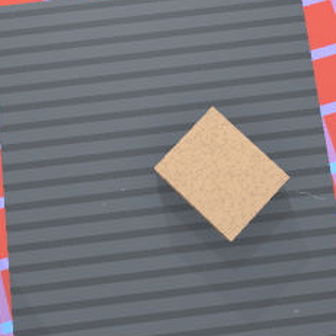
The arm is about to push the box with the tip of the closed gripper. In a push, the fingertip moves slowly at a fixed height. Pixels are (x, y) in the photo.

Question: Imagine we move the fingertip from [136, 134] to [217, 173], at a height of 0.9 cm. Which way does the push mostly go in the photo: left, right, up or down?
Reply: right

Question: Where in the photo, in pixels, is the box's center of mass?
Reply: [219, 174]

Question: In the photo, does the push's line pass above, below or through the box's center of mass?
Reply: Through it

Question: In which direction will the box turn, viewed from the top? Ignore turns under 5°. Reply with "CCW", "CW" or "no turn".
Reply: no turn
